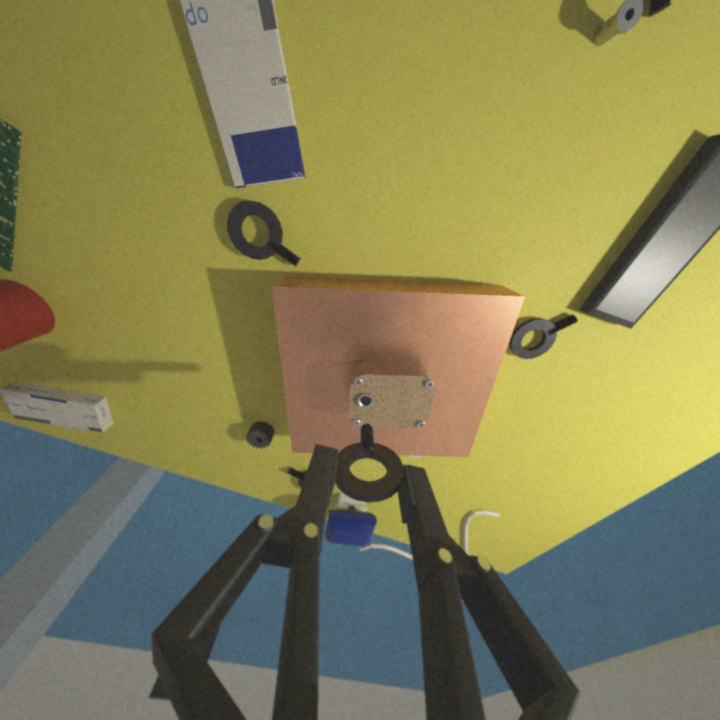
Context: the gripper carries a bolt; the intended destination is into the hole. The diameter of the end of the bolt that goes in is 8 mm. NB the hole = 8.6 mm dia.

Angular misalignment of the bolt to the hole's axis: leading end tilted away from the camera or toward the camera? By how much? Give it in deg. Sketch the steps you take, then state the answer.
If it were straight, the bolt would be seen about 44° from end-on
It's seen about 37° from end-on
Its rear end leans 44 - 37 = 7° toward the camera, so its leading end points away from the camera
=> 7° away

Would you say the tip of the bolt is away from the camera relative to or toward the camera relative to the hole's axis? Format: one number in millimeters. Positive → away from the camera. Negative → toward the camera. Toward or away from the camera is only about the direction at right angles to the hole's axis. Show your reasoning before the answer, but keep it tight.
Leading end at [366, 428], hole at [365, 401]
Gap along the axis ≈ 27.1 mm
Pushed straight in, it lands at [365, 401]
Its miss has a component of 0.1 px toward the camera
Scale that way ≈ 1.11 px/mm
Offset = 0.1 / 1.11 = 0.1 mm
=> -0.1

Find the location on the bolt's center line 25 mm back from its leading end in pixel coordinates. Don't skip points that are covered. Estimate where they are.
[367, 457]

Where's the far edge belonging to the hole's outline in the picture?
[365, 406]

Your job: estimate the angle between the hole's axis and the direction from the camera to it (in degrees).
38

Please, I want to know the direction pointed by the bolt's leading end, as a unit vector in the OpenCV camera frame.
[0.00, -0.38, 0.93]

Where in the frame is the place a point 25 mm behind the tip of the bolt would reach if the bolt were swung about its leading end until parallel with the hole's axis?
[368, 461]

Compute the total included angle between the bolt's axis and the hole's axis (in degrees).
7
